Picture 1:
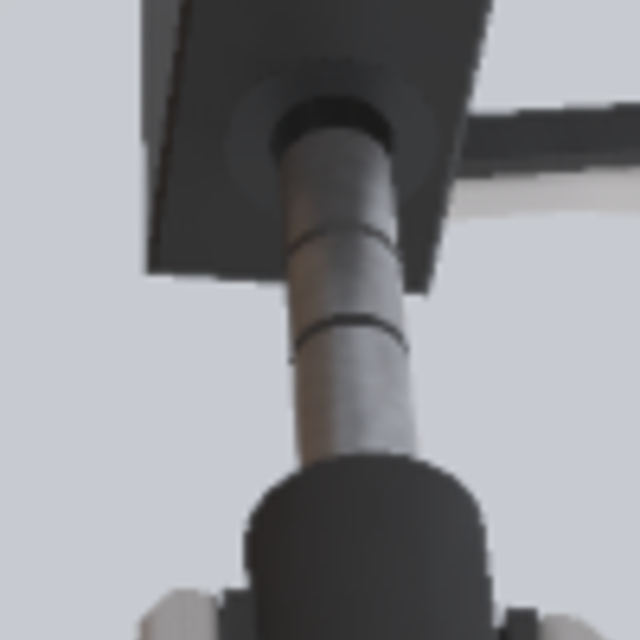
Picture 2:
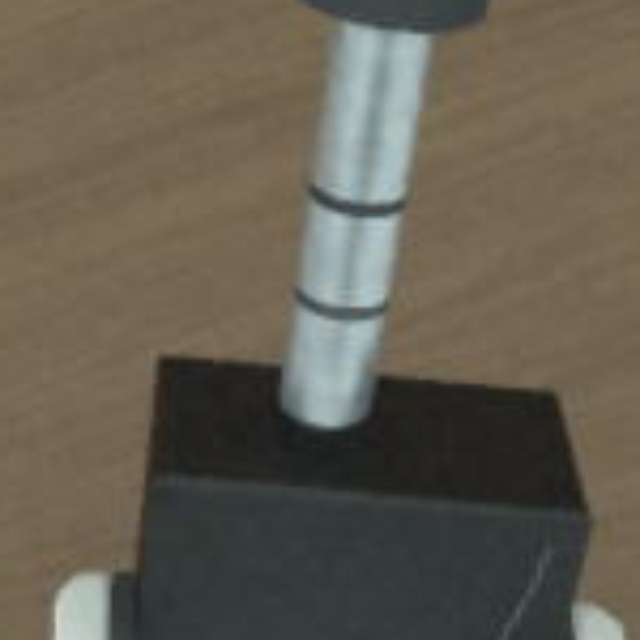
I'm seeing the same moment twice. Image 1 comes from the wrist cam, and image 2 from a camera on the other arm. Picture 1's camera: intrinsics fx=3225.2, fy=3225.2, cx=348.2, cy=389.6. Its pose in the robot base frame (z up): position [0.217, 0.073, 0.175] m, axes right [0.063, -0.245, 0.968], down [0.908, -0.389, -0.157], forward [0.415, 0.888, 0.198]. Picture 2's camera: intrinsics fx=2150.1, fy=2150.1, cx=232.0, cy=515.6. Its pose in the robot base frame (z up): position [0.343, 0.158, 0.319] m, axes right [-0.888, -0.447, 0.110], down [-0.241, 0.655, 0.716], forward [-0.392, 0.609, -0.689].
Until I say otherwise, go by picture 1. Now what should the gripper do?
It's lined up and straight, so slide it straight in.
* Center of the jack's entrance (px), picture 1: (331, 143)
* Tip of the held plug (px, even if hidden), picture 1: (333, 162)
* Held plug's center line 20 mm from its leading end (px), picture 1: (353, 402)
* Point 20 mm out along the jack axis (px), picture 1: (350, 380)
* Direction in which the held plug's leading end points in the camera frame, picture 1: [-0.06, -0.68, 0.73]
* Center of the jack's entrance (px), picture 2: (319, 433)
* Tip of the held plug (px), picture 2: (322, 413)
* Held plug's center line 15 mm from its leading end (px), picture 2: (353, 216)
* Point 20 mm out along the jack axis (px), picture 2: (361, 169)
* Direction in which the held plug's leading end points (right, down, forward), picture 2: [-0.11, 0.82, 0.55]
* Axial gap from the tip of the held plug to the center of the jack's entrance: 0.17 cm
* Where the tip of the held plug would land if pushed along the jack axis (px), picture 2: (319, 433)
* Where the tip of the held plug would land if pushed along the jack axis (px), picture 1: (331, 143)
